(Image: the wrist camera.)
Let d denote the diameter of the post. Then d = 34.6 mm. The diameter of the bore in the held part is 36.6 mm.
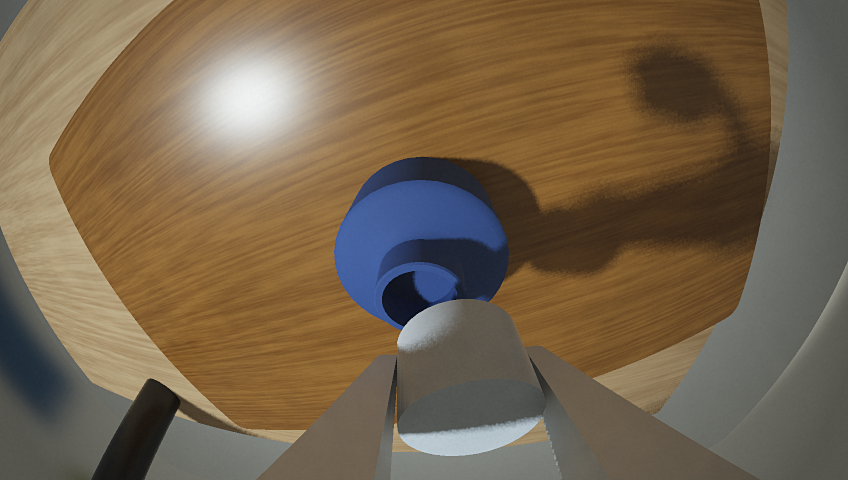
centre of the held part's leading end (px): (457, 346)
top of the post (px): (420, 302)
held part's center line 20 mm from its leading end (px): (467, 395)
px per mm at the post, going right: 2.7
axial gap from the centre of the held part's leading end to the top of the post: 0.020 m
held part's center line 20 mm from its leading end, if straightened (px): (462, 396)
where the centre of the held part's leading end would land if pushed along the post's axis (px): (454, 307)
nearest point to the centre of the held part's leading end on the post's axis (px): (418, 341)

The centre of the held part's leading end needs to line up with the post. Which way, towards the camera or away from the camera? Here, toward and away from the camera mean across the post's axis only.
towards

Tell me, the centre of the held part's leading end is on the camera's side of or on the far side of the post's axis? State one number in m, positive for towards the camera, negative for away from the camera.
-0.003

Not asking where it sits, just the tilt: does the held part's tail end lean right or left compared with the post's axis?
right

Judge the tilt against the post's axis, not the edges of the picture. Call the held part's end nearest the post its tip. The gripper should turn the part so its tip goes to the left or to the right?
So the tip goes to the right.
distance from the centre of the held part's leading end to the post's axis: 0.013 m
